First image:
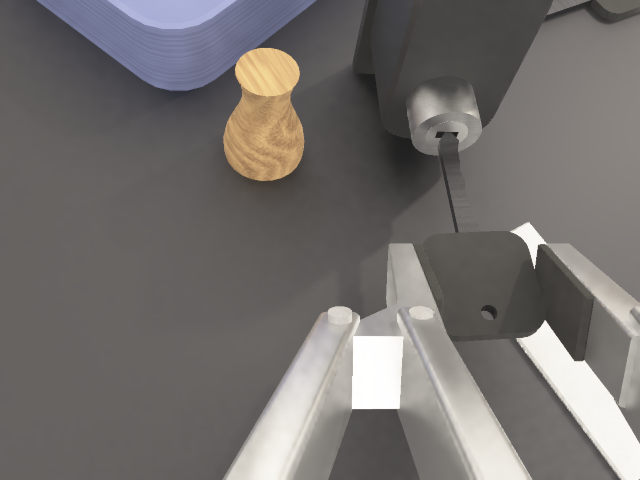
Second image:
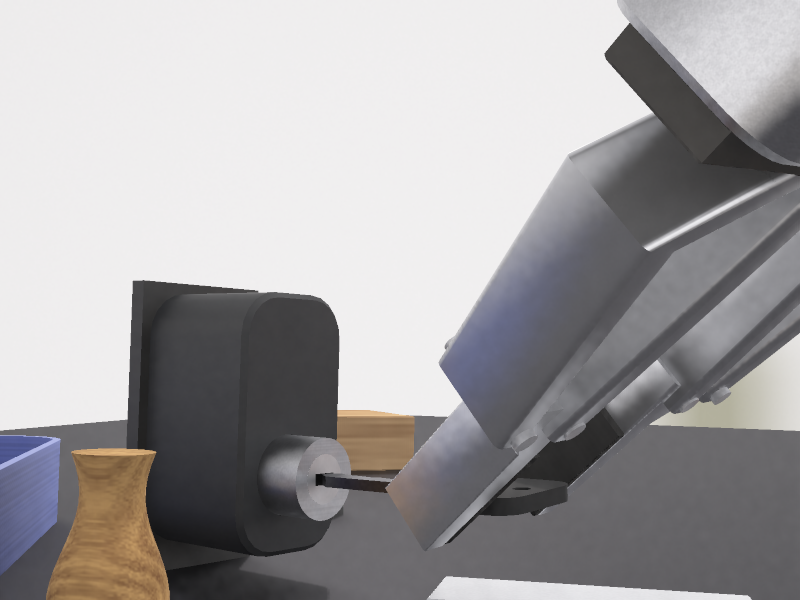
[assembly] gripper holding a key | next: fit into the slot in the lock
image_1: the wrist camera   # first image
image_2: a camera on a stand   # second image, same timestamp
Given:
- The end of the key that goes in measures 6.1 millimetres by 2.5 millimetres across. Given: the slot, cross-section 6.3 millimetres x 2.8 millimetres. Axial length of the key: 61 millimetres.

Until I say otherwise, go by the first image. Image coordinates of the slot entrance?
(446,134)
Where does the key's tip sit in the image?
(446,135)
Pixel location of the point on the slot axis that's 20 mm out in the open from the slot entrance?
(458,194)
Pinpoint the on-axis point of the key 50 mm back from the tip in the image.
(482,295)
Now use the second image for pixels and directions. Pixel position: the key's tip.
(324,479)
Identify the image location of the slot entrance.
(324,479)
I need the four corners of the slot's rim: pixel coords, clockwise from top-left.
(315,474), (333,472), (332,484), (315,486)
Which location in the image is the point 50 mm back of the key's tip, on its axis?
(500,495)
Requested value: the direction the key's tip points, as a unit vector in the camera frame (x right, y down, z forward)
[-0.79, 0.03, 0.61]
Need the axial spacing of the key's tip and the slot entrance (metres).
0.0002 m
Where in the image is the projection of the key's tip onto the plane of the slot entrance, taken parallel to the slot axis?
(324,479)
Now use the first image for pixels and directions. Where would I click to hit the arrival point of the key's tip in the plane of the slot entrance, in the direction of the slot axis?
(446,134)
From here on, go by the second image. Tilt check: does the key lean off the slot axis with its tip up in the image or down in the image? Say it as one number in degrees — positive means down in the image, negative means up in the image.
+1
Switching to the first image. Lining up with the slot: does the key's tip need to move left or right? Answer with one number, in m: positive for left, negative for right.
0.0000
